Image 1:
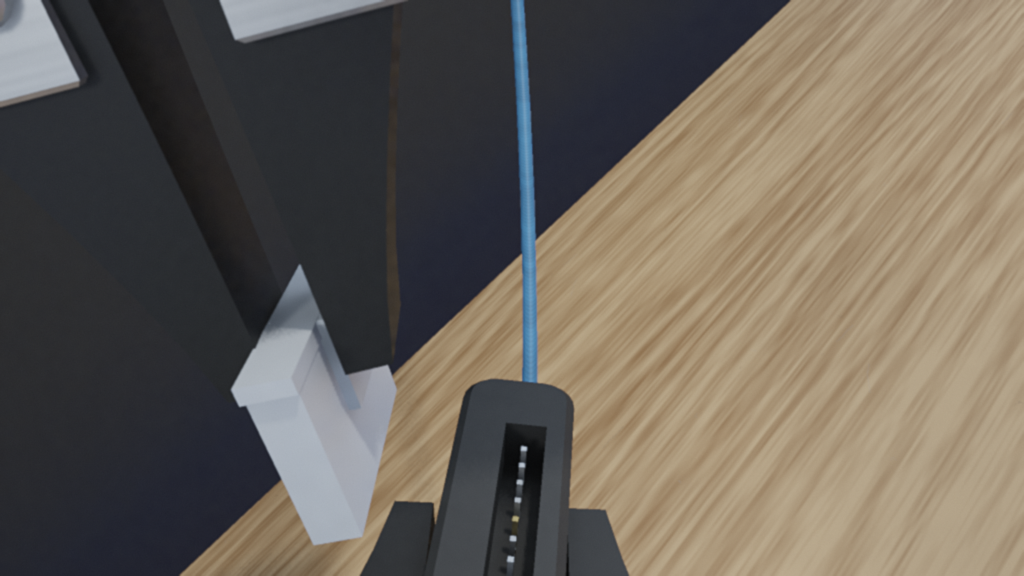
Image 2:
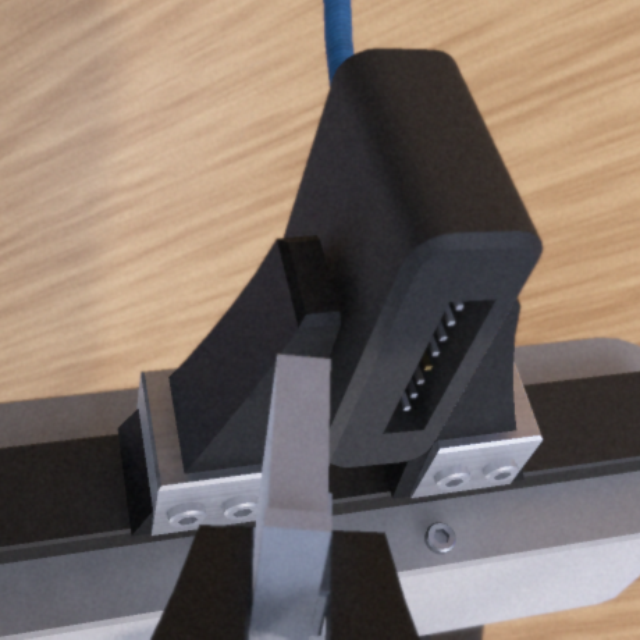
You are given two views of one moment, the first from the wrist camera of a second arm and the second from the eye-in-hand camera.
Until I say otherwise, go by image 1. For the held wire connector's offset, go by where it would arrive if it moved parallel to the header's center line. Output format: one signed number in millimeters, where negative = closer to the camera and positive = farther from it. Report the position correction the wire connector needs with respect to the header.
-2.1

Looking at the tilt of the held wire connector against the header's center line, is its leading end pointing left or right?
Right

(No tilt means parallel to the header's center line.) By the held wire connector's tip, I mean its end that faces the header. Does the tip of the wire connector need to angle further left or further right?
Further left

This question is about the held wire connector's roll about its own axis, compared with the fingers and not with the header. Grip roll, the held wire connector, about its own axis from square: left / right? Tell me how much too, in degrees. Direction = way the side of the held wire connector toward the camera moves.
Left, 4°

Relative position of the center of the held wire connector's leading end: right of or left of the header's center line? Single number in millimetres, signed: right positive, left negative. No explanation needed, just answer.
-19.3

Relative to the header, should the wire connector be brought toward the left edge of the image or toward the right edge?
It should be brought toward the right edge.

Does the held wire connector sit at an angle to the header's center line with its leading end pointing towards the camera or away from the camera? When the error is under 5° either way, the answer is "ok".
Towards

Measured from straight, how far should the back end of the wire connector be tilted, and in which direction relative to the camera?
9°, toward the camera

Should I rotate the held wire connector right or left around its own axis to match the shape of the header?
Left

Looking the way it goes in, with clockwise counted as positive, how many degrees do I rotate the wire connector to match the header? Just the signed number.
+6

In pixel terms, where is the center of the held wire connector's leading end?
(360, 459)

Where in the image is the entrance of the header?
(517, 501)

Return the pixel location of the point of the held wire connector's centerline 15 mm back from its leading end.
(319, 359)

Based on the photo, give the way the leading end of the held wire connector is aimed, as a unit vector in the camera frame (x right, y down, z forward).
[0.23, 0.86, 0.46]

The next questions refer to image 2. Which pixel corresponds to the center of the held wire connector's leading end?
(291, 436)

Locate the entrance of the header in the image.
(435, 371)

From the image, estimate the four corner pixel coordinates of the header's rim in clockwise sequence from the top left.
(449, 301), (496, 299), (424, 430), (382, 433)

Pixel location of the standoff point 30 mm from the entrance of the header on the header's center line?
(523, 610)

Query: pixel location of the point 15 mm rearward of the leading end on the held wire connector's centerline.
(285, 553)

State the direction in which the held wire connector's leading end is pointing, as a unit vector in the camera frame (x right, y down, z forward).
[0.03, -0.66, 0.75]

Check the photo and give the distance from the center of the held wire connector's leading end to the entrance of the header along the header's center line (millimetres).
6.3 mm

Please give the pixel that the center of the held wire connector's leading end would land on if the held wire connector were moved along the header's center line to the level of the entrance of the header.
(279, 389)

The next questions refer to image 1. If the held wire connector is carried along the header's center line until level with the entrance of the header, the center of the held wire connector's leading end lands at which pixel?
(364, 493)

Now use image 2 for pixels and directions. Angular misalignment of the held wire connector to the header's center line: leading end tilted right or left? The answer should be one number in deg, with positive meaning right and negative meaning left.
13

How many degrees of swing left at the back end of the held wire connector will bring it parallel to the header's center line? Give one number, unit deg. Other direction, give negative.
-13
